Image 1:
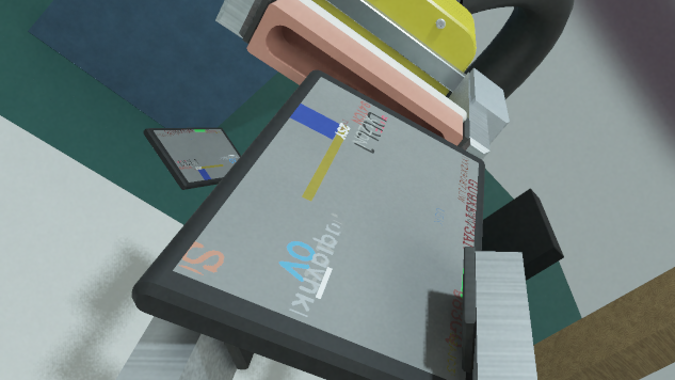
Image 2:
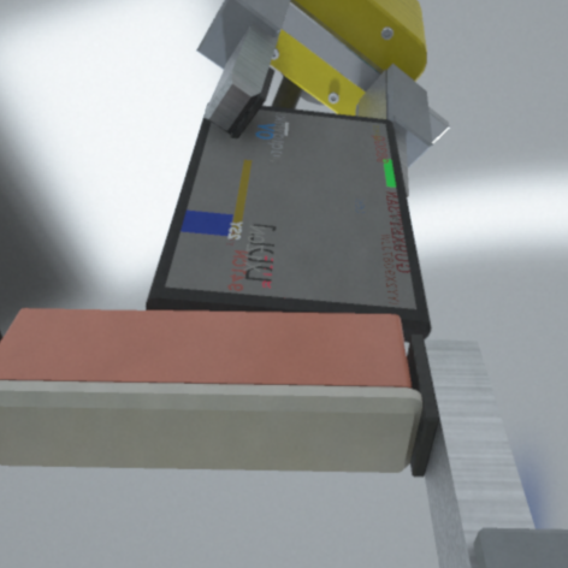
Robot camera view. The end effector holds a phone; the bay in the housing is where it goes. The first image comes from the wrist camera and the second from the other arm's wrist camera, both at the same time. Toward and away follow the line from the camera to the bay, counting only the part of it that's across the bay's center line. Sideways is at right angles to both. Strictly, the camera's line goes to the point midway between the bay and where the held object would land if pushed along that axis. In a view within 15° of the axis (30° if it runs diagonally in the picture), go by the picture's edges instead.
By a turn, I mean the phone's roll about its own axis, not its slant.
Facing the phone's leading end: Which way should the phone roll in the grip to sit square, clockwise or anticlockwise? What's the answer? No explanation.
Clockwise

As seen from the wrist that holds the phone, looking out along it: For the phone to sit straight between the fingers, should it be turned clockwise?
No

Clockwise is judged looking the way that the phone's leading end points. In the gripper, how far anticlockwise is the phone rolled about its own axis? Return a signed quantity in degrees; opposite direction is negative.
-29
